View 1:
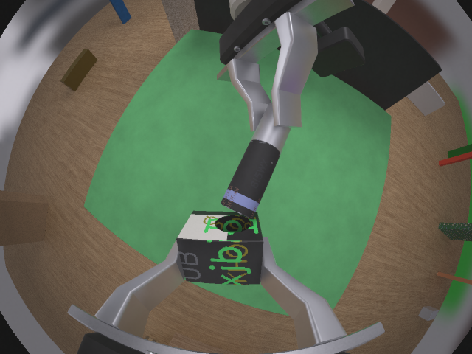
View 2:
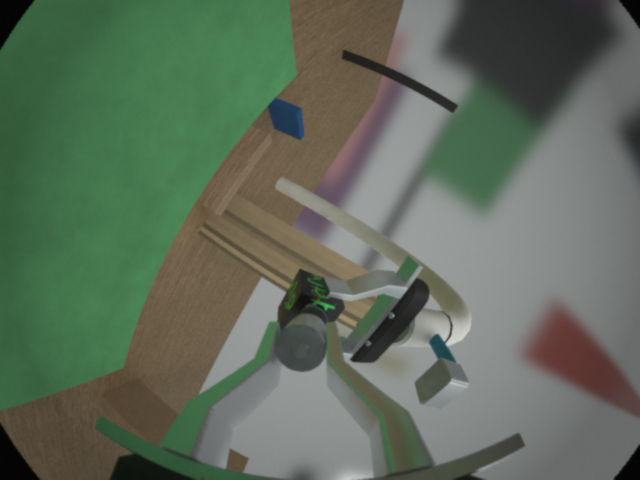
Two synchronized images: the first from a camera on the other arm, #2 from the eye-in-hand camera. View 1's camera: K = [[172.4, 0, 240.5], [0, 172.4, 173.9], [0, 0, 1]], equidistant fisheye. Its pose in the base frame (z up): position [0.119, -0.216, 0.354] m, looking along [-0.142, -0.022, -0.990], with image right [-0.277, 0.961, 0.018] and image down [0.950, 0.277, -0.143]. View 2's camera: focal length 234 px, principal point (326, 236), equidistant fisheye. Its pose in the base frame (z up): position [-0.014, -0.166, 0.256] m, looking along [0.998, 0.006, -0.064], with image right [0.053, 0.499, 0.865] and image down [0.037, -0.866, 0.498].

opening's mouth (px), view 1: (232, 223)
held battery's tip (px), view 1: (236, 211)
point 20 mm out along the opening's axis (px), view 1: (232, 186)
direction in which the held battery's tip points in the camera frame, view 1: [-0.42, 0.89, -0.18]
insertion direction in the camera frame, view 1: [0.00, 0.98, 0.22]
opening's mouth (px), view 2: (312, 315)
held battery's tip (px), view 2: (312, 319)
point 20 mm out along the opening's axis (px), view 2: (315, 337)
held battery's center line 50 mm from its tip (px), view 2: (304, 339)
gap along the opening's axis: 6.2 mm
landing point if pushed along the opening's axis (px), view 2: (311, 313)
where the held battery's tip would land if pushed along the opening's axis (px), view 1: (236, 222)
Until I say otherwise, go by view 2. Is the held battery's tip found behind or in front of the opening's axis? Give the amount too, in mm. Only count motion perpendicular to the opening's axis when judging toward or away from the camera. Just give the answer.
in front, 2.1 mm
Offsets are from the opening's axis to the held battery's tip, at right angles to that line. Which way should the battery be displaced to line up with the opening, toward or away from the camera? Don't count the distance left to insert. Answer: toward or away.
away
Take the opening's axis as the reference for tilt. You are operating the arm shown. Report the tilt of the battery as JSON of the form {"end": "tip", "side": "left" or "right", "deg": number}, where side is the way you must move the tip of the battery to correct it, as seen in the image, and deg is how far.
{"end": "tip", "side": "left", "deg": 5.0}
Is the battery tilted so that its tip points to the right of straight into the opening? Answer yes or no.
yes
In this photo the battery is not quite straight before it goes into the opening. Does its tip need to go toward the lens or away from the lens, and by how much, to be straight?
Toward the lens, 33.8°
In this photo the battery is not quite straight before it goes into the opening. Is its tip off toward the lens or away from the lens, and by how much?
Away from the lens, 33.8°
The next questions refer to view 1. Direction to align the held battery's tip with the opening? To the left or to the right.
left
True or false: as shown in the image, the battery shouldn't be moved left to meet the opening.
False
